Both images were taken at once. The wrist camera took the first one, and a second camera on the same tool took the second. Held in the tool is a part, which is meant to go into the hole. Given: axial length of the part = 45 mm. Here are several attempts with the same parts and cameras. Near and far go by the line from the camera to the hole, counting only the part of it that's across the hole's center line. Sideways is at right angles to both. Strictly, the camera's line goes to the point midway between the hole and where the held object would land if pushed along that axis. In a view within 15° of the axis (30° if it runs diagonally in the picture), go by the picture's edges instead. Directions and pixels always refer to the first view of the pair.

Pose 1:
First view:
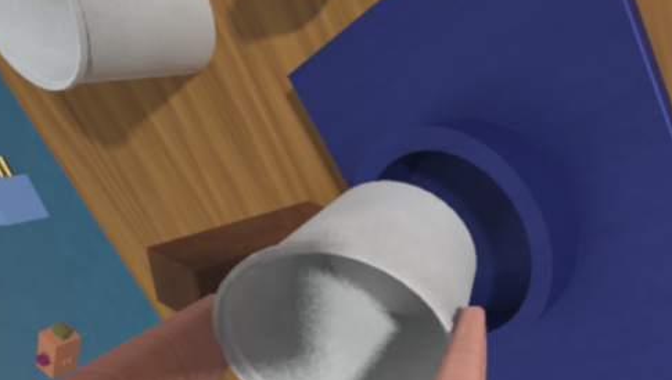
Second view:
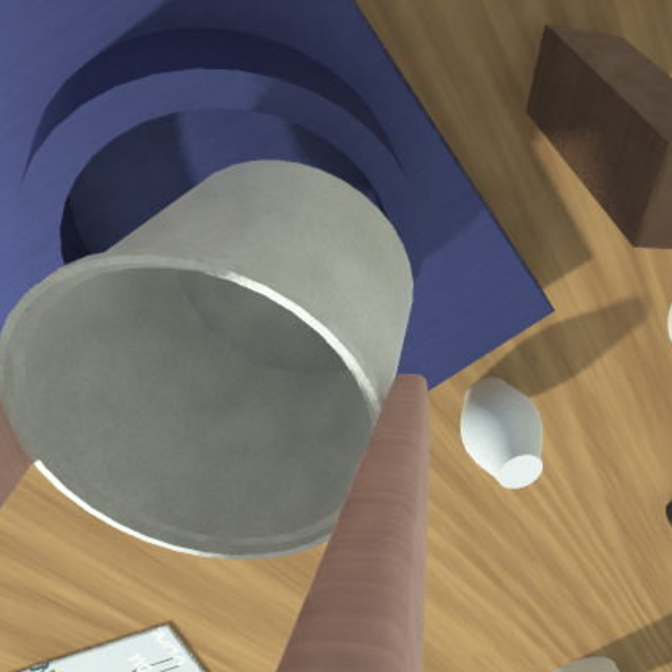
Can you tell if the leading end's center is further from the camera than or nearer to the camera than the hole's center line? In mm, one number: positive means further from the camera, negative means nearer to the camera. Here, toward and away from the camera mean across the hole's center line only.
7.5
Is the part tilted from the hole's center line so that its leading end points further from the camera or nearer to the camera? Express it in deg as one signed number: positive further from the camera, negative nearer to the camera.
14
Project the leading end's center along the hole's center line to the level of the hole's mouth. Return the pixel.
(420, 244)
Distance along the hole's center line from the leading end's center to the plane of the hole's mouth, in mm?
9.0 mm

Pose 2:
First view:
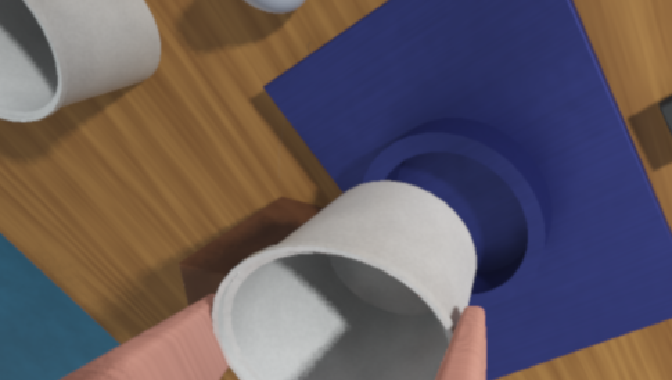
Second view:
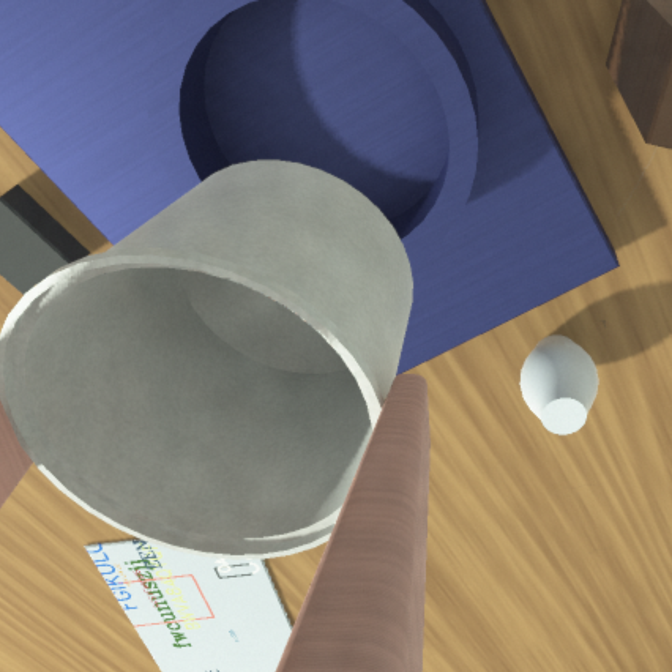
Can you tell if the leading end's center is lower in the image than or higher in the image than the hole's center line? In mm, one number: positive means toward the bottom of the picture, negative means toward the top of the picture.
-11.3
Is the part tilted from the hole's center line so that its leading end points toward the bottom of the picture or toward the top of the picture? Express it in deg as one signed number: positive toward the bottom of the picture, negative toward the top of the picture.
-1
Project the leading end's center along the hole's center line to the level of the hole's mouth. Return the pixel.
(445, 199)
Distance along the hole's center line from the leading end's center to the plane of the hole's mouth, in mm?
42.2 mm

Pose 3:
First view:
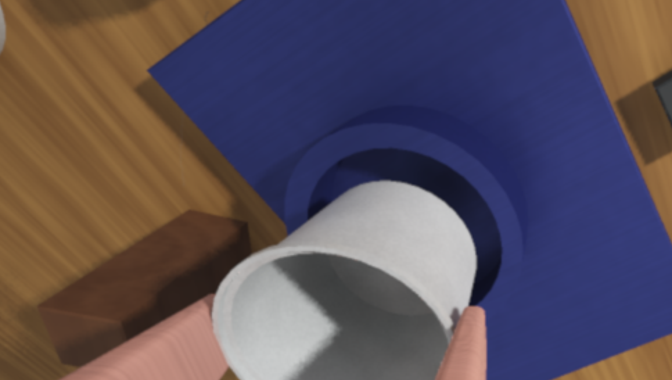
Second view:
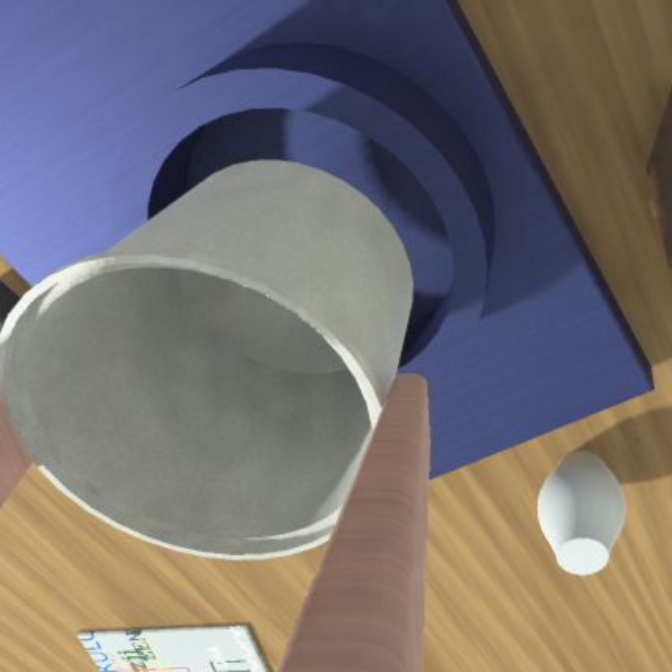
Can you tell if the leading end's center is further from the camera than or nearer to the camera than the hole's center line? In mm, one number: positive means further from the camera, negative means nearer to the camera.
0.0
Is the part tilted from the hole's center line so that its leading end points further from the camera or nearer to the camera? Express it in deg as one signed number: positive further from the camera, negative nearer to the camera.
0
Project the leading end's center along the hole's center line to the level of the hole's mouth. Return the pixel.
(406, 244)
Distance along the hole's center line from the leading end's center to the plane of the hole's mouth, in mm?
6.1 mm

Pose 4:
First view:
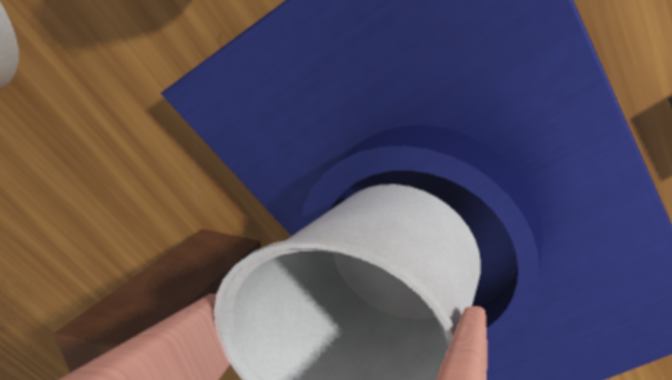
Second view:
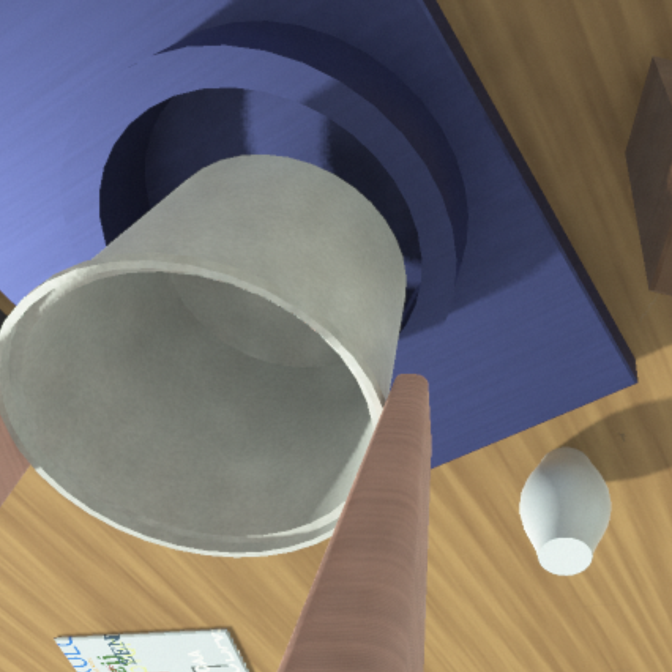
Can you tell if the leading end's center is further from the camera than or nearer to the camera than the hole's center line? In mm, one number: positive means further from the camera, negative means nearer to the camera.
-0.6
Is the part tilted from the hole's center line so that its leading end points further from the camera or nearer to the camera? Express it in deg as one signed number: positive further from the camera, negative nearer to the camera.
1
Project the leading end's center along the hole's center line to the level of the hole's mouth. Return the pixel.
(407, 255)
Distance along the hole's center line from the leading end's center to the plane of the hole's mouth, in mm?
1.5 mm

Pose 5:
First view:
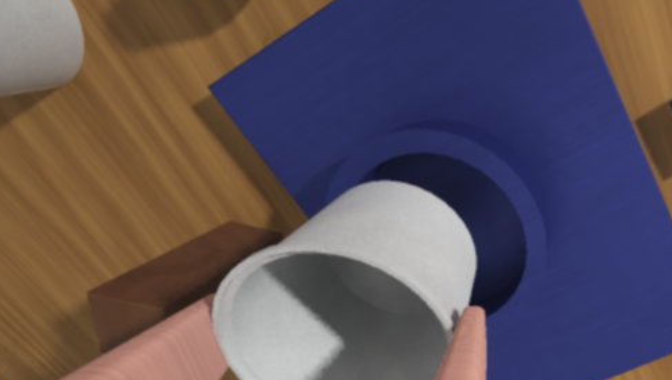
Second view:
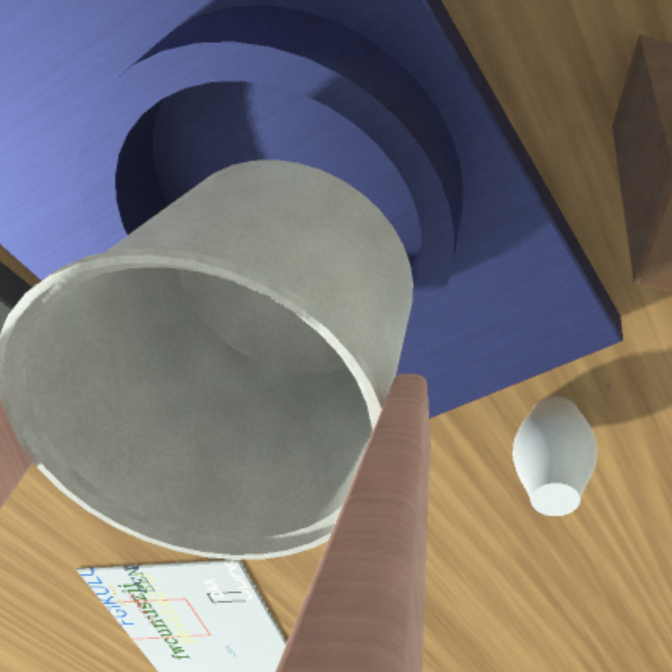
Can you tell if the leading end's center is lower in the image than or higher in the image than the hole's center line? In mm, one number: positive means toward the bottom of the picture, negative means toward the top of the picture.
-2.4
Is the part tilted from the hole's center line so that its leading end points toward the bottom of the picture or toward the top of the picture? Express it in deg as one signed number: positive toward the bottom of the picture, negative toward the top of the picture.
-6
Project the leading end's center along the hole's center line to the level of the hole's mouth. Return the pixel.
(413, 239)
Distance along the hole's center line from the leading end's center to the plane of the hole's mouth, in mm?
12.5 mm
